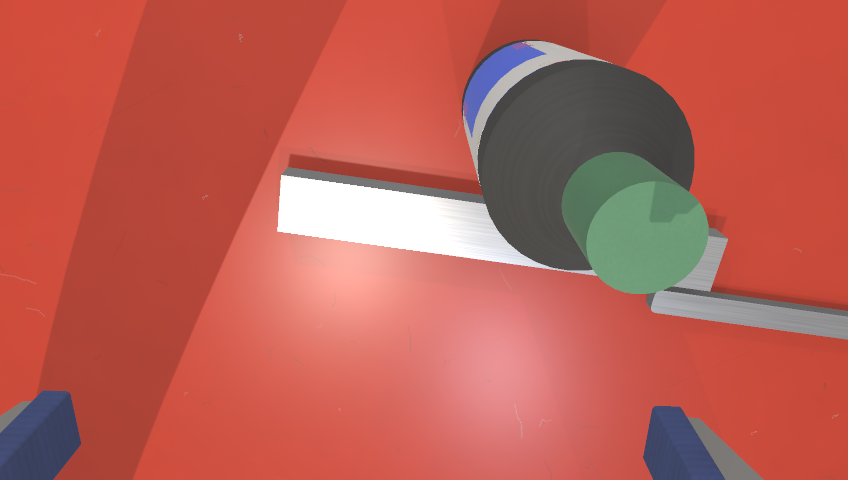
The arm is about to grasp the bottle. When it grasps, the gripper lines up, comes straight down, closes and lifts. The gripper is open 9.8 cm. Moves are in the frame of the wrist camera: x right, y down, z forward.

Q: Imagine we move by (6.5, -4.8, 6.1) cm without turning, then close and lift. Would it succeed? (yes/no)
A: yes
